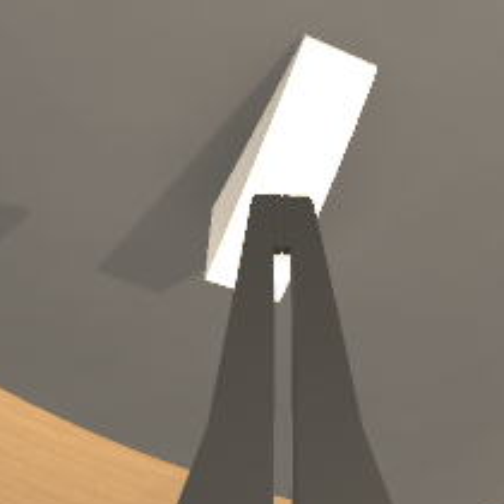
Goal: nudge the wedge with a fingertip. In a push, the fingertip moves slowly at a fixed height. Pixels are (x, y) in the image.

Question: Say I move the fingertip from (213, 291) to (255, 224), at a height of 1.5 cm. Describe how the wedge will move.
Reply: It slides along with almost no turn.
